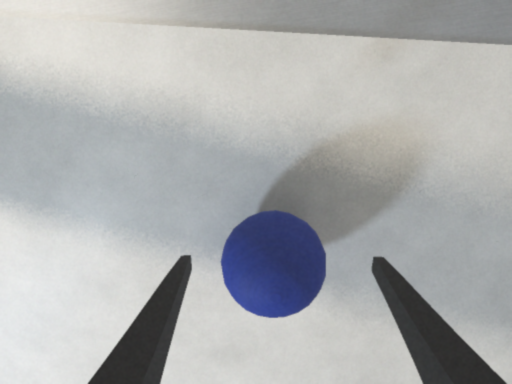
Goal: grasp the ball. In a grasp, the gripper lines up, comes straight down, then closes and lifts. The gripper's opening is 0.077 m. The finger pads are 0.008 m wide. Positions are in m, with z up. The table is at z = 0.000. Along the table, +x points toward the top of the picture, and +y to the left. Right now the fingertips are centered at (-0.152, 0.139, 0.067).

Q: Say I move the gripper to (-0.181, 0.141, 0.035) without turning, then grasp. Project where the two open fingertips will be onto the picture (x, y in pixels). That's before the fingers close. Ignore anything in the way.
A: (203, 272) and (344, 273)

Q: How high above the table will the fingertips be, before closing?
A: 0.035 m

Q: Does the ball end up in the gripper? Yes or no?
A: Yes

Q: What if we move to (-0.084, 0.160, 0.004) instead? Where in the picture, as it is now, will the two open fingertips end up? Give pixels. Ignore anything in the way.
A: (164, 80) and (312, 81)

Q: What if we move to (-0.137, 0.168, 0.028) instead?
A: (146, 193) and (295, 193)

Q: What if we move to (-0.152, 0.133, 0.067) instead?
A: (206, 261) and (387, 262)
